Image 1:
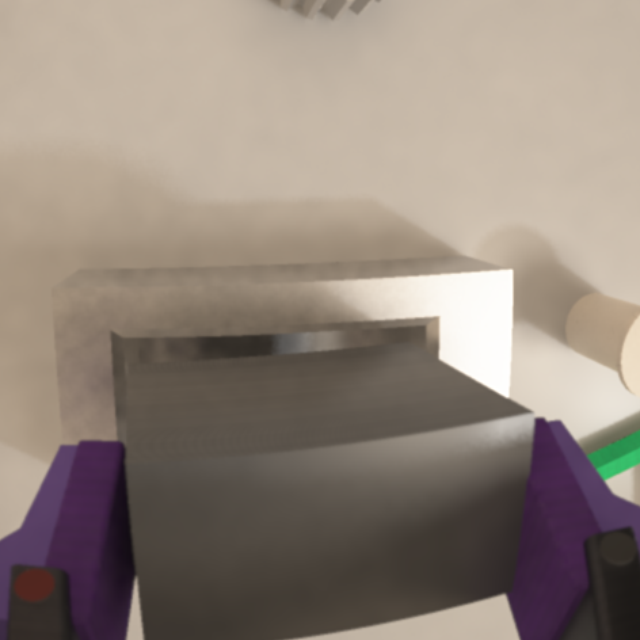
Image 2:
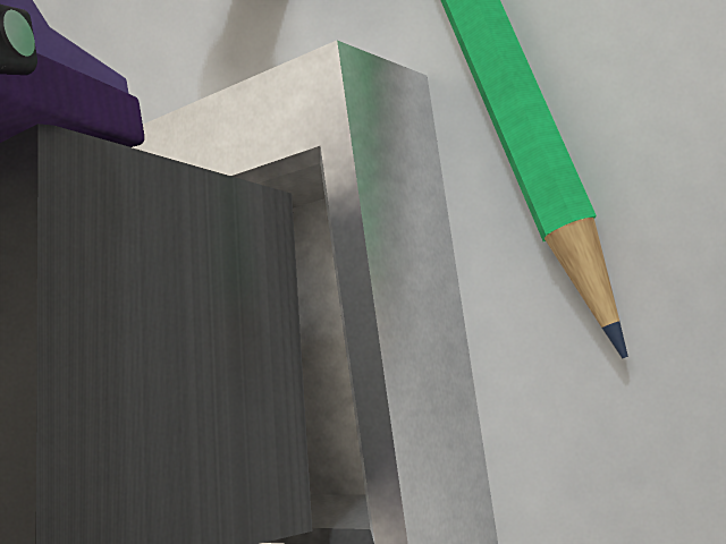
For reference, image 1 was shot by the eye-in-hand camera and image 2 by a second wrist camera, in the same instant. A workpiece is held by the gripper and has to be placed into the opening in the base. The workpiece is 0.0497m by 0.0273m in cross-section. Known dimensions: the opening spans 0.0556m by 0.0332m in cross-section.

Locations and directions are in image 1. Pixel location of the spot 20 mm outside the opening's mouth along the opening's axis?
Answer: (292, 468)
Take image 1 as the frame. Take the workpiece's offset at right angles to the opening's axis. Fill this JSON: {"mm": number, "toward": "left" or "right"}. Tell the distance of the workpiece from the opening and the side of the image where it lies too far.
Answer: {"mm": 1.0, "toward": "left"}
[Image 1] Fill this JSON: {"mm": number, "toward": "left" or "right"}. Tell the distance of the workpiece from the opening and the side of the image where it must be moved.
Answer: {"mm": 1.0, "toward": "right"}
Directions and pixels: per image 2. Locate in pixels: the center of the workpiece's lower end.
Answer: (236, 365)
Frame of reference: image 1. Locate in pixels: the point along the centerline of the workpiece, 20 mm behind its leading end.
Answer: (302, 474)
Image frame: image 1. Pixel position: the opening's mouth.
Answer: (280, 423)
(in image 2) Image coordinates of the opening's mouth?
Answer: (256, 355)
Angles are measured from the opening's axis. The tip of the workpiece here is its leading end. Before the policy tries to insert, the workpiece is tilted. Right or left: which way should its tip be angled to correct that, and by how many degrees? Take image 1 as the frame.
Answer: Right, 6 degrees
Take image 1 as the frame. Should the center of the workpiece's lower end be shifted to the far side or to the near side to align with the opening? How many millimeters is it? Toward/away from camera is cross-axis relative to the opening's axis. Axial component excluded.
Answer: 0.9 mm to the far side
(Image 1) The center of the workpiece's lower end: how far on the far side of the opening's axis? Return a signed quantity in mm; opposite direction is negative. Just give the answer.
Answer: -0.9
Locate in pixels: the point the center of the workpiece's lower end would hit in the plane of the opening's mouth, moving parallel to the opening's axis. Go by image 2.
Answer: (254, 362)
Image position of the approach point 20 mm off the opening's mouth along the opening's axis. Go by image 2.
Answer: (157, 367)
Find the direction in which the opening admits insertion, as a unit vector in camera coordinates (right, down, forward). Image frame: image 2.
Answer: [0.58, 0.00, 0.81]
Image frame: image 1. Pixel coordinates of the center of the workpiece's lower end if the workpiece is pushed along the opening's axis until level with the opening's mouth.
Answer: (273, 420)
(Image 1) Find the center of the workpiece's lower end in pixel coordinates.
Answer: (275, 428)
